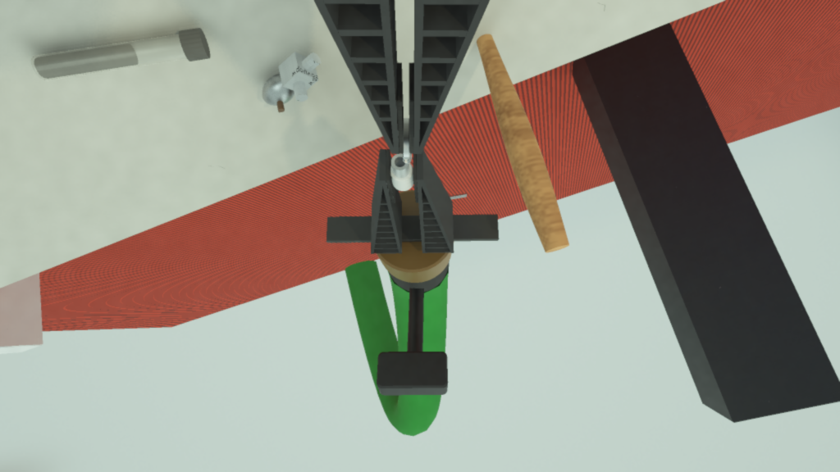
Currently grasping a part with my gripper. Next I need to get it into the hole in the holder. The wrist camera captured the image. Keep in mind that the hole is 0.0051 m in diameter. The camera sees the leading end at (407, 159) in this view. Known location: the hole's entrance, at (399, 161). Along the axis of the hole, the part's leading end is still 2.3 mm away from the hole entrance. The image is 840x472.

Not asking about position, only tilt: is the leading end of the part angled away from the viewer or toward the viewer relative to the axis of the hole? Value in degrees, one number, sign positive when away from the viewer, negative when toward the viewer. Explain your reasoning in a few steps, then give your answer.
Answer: If it were straight, the part would be seen about 24° from end-on
It's seen about 29° from end-on
Its rear end leans 29 - 24 = 5° away from the viewer, so its leading end points toward the viewer
Final answer: -5

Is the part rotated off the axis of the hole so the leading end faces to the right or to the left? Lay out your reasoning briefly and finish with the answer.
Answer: Leading end at (407, 159)
20 mm back along its center line: (406, 135)
If it were straight, that would be at (404, 139)
The difference has a component of 2.8 px to the right
At about 2.47 px/mm, that's 2.8 / 2.47 = 1.1 mm
Its rear end leans asin(1.1 / 20) = 3° that way, so its leading end points to the left
Final answer: left

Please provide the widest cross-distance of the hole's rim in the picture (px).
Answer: 11

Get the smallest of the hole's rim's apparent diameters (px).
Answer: 10

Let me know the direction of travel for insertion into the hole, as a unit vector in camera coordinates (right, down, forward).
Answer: [0.03, 0.24, 0.97]

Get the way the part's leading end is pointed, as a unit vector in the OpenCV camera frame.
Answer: [-0.02, 0.33, 0.94]

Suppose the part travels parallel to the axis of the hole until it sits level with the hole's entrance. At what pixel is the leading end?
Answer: (407, 161)

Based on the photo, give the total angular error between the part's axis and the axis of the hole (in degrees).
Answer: 6
